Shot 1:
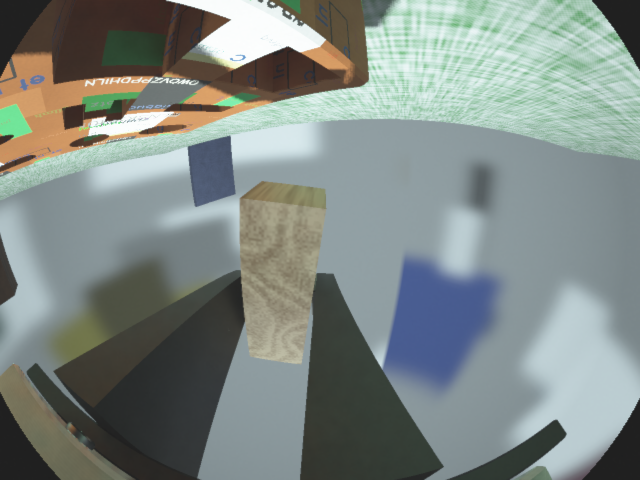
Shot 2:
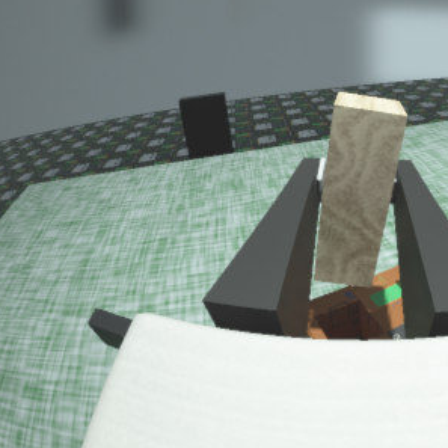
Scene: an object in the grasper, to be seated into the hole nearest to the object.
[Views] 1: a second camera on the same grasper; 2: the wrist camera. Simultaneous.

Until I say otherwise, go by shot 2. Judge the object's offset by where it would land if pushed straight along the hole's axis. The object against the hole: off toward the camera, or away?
away
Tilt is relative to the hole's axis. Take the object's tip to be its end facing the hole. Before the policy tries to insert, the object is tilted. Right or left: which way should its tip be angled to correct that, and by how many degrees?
Right, 10 degrees
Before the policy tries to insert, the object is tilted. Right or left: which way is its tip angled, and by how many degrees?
Left, 10 degrees
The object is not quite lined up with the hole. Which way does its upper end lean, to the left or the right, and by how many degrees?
To the right, 10°
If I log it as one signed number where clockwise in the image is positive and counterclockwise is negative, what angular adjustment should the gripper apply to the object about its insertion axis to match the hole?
-28°
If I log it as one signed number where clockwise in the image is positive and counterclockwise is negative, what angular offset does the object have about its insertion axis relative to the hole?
28°
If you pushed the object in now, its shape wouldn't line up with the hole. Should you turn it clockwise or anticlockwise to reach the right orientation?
Turn it anticlockwise.
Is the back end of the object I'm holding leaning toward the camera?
No.
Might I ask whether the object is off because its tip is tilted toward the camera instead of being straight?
Yes
